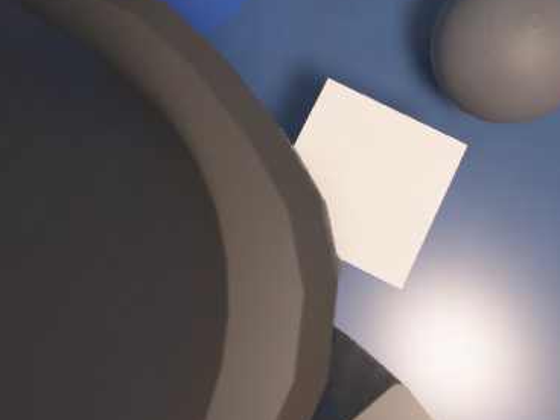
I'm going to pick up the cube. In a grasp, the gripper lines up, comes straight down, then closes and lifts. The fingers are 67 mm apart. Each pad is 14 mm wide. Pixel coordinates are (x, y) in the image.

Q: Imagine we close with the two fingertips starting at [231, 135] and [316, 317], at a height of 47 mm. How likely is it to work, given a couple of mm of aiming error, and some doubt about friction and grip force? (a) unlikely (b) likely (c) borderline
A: a
